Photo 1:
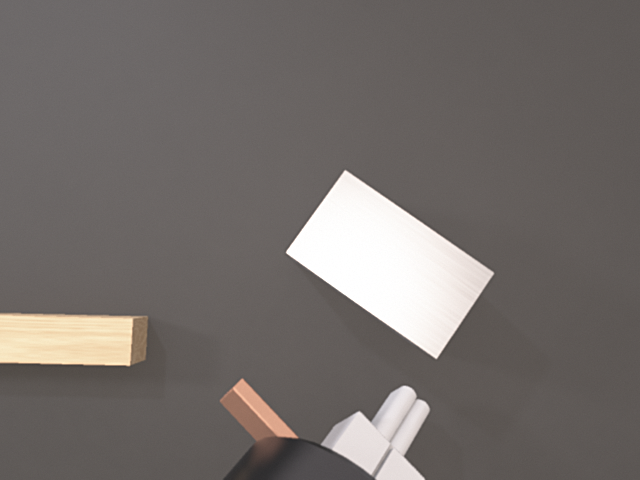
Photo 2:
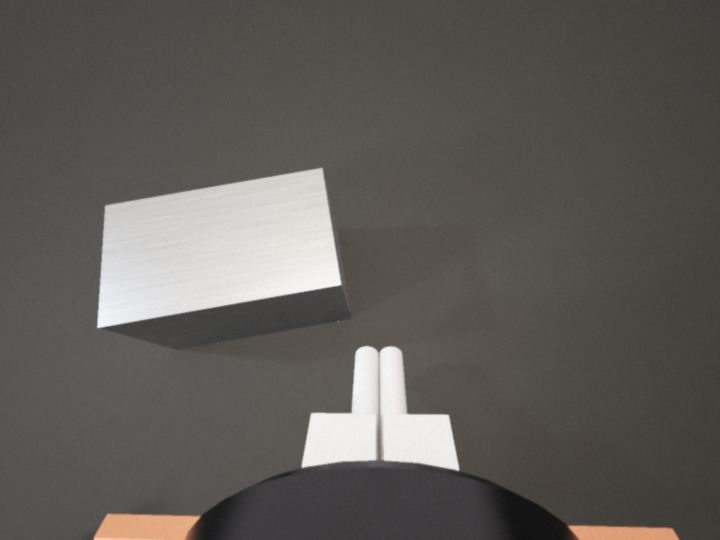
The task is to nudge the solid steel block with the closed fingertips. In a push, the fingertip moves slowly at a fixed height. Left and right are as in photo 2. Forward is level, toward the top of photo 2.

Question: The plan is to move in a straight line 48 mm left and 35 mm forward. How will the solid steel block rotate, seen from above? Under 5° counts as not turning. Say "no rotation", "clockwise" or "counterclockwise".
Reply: counterclockwise

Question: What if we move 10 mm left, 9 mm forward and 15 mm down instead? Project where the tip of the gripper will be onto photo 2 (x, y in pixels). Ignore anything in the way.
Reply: [355, 341]

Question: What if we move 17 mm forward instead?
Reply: [378, 315]
